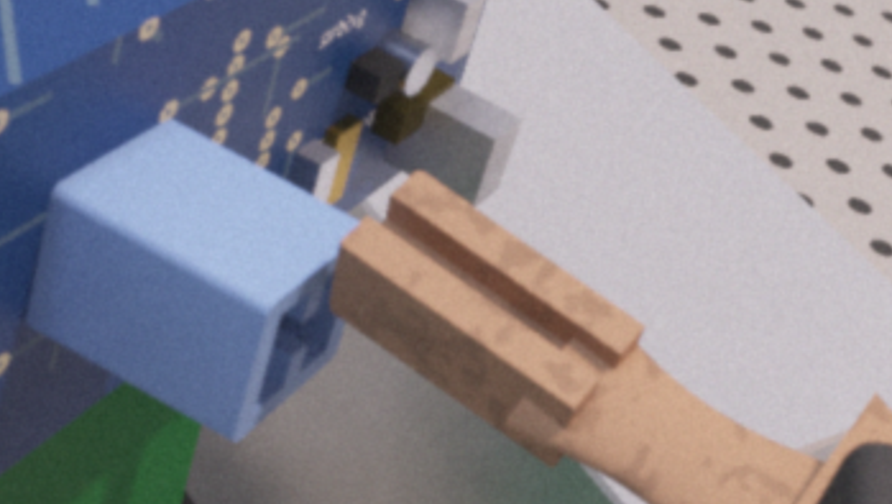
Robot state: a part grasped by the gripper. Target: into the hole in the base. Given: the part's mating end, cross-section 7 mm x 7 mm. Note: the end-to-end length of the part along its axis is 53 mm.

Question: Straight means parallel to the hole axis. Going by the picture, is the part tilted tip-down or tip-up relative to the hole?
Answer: tip-up
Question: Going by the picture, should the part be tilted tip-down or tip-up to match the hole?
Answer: tip-down
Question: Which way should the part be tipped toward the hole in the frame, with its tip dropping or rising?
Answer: dropping
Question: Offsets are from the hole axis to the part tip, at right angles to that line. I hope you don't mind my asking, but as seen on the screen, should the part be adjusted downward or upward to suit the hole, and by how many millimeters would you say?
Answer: Downward, 7 mm
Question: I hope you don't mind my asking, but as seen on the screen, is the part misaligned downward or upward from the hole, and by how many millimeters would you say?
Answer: Upward, 7 mm
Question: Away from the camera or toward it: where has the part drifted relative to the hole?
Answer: Toward it
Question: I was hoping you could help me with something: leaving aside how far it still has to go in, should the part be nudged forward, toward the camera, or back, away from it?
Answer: back
